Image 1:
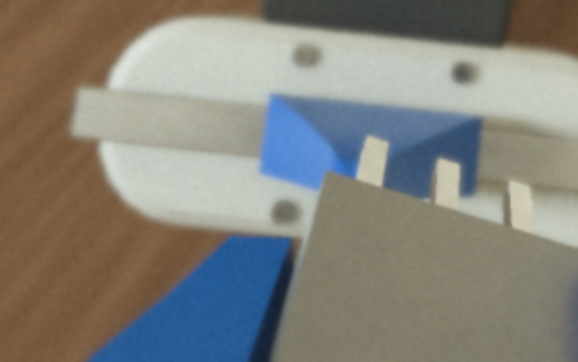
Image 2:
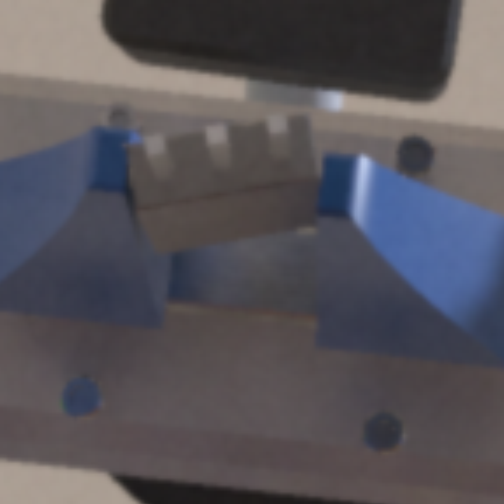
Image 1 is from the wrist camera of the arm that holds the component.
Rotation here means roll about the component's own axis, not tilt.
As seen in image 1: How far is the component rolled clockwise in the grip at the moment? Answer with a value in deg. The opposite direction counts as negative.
17
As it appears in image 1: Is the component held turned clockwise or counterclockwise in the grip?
clockwise
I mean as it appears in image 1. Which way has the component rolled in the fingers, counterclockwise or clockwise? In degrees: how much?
17° clockwise
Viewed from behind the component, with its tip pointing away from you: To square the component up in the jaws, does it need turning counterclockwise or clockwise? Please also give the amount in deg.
17° counterclockwise
